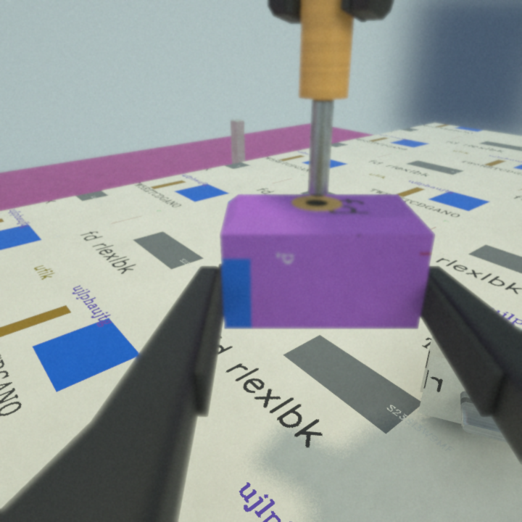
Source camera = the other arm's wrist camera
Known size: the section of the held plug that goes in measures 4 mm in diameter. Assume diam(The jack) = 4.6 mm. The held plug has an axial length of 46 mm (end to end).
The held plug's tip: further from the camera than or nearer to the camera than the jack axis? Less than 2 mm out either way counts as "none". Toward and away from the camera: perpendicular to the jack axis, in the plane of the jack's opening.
none

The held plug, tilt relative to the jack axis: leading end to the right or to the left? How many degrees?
0 degrees
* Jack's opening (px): [316, 203]
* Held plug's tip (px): [317, 194]
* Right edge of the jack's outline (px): [328, 203]
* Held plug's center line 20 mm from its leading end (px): [323, 85]
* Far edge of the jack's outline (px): [316, 199]
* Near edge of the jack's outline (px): [316, 206]
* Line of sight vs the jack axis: 72 degrees
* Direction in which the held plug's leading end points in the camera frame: [0.00, 0.90, 0.43]
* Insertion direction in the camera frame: [0.00, 0.90, 0.43]
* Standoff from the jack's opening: 1.8 mm
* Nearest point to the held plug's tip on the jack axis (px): [317, 194]
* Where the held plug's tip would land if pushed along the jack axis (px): [317, 203]
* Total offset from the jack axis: 0.2 mm
